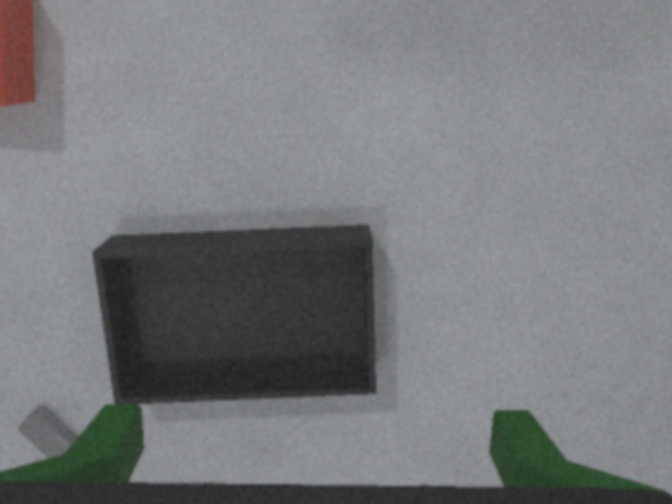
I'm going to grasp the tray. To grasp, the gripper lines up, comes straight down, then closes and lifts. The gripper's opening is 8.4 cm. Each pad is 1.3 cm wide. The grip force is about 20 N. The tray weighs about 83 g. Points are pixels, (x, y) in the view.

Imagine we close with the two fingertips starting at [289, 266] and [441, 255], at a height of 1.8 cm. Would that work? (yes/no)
yes
